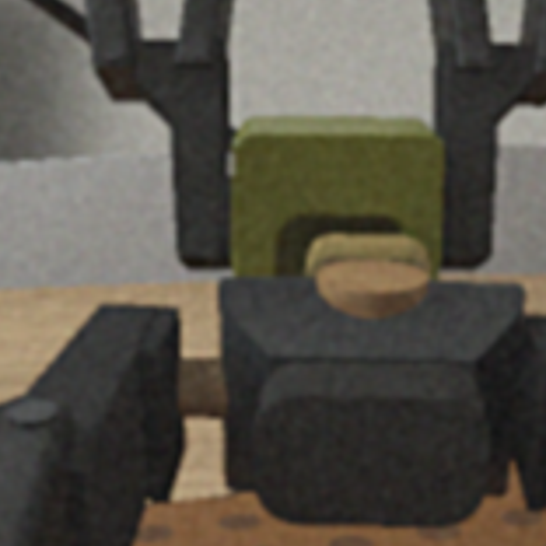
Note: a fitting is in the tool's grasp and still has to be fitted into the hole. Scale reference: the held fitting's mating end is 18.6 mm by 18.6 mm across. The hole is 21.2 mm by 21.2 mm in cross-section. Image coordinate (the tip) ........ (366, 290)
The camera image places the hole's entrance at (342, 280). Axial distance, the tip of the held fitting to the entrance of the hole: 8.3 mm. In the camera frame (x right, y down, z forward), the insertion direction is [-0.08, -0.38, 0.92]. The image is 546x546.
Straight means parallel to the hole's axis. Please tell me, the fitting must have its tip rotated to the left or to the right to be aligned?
To the left.
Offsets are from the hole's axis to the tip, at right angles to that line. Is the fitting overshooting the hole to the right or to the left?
right
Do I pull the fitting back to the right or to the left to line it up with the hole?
left
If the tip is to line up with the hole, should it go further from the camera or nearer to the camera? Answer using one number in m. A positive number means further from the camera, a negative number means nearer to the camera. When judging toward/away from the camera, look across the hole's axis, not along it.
0.000
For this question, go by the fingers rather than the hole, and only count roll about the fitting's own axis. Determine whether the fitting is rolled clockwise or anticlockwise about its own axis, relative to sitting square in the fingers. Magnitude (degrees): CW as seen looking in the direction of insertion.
0.1° anticlockwise
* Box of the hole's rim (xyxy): [278, 218, 407, 339]
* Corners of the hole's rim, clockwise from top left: (278, 218), (407, 219), (403, 339), (279, 339)
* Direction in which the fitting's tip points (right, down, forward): [-0.02, -0.38, 0.92]
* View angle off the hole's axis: 17.2°
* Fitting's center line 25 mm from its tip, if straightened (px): (378, 345)
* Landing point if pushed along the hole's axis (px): (363, 275)
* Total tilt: 3.3°
